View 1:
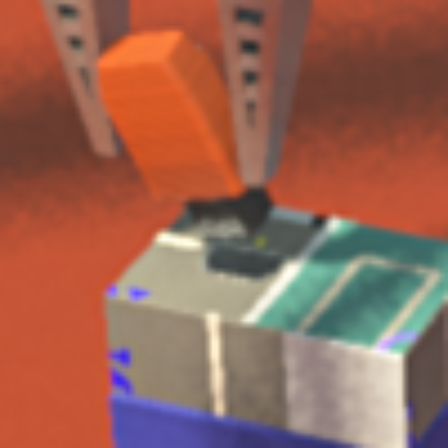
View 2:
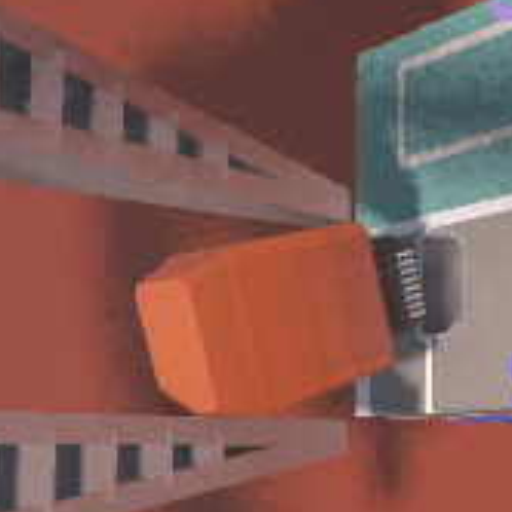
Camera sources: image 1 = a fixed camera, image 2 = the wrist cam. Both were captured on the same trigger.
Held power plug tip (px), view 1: (235, 223)
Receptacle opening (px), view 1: (242, 263)
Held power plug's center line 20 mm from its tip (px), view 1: (186, 135)
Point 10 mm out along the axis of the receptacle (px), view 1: (239, 213)
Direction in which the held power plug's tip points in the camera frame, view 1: [0.38, 0.75, 0.54]
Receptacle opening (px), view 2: (441, 283)
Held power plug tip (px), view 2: (397, 284)
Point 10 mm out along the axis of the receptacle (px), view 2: (384, 275)
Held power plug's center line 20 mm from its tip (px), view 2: (296, 313)
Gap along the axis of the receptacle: 8 mm
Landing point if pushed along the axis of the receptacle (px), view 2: (440, 290)
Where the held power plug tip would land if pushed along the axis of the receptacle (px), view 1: (238, 261)
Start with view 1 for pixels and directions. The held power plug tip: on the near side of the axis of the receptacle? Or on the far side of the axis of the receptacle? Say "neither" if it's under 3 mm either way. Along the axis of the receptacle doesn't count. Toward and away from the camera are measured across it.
neither
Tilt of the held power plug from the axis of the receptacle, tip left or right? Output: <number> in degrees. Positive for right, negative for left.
21.3
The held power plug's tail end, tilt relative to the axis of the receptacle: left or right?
Left
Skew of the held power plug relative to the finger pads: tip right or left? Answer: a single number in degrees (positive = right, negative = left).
17.4
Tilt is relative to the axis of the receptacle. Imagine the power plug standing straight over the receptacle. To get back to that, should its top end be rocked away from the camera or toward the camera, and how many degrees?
Away from the camera, 2.5 degrees.
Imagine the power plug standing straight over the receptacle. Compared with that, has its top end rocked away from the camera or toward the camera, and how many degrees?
Toward the camera, 2.5 degrees.
